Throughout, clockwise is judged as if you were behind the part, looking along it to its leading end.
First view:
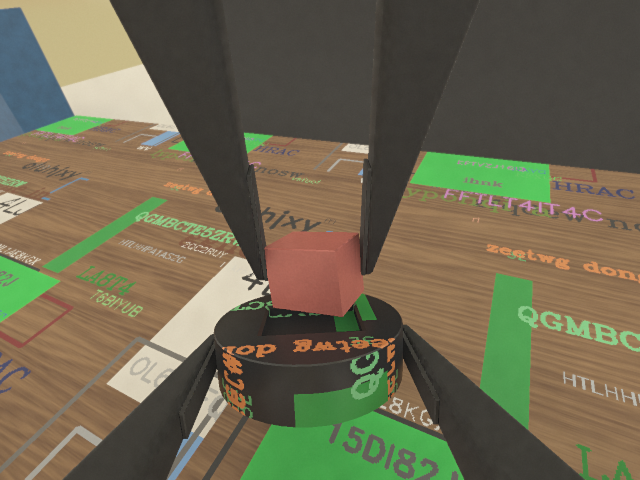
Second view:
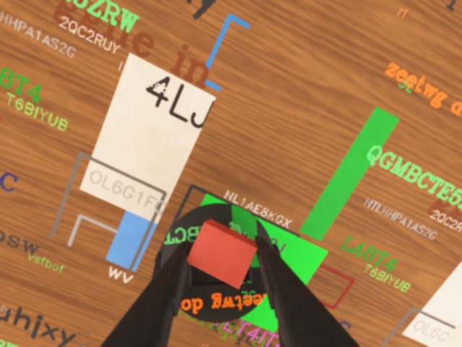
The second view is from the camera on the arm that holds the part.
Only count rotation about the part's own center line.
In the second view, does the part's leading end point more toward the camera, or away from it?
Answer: away

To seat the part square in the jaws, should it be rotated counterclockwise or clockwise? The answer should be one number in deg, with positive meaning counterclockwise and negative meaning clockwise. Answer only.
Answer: +29

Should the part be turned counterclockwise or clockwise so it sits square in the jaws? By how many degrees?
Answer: 29 deg counterclockwise

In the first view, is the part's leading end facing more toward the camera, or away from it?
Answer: away
